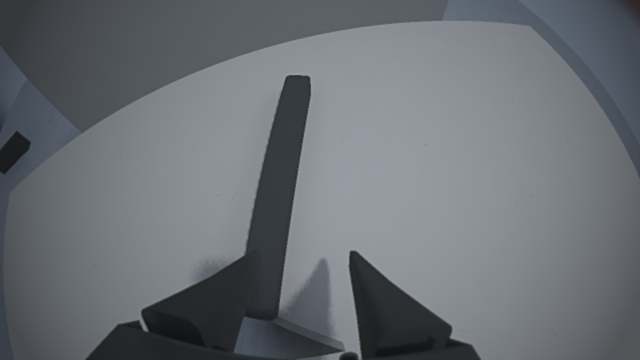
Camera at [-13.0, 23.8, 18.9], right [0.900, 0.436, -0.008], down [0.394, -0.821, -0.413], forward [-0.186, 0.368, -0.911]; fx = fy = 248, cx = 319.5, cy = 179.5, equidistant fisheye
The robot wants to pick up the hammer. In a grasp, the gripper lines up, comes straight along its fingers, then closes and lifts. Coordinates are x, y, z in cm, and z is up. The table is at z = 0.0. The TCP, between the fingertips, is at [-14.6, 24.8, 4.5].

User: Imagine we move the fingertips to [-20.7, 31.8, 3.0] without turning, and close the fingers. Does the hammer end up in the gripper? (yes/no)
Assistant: no
